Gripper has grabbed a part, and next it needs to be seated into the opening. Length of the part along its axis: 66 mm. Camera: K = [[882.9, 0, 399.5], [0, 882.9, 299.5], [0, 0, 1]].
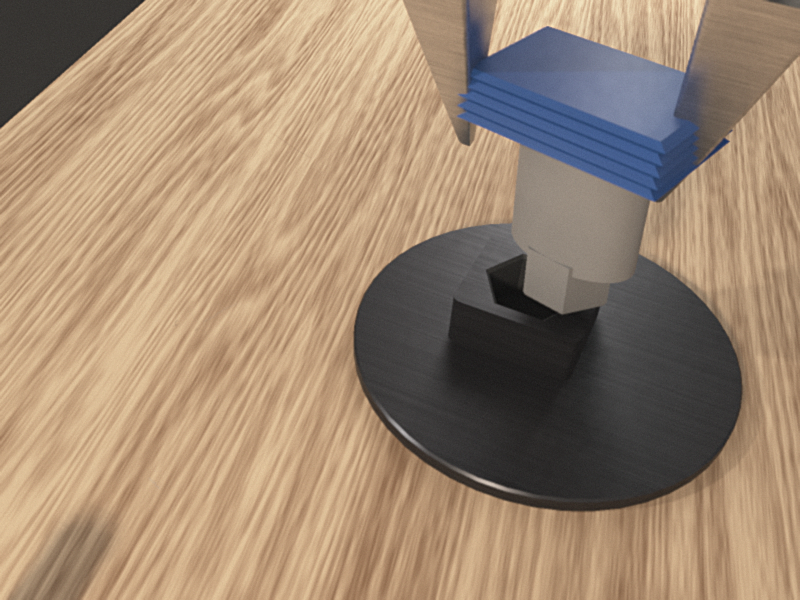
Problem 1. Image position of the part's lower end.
[565, 285]
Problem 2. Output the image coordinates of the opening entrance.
[533, 285]
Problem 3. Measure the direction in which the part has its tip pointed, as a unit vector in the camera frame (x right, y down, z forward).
[0.00, 0.76, 0.65]
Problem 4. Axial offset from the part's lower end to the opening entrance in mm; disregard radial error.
3.9 mm
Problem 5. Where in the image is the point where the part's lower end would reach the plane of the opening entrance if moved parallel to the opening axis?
[563, 295]
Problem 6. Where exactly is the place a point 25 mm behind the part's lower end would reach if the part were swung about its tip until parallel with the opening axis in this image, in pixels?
[583, 216]
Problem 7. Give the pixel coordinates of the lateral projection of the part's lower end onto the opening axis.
[535, 275]
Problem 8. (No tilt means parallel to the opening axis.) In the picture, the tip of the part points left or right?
right
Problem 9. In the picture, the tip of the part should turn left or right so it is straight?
left
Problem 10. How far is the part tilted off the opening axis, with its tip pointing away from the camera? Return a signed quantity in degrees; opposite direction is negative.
0
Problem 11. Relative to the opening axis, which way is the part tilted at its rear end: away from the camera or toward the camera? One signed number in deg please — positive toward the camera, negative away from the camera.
0
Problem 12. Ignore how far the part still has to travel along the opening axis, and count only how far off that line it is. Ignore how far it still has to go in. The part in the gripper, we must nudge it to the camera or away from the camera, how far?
Away from the camera, 1.3 mm.
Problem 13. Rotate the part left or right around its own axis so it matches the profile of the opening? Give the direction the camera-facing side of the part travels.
Right
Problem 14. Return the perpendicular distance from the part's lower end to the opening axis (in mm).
9.4
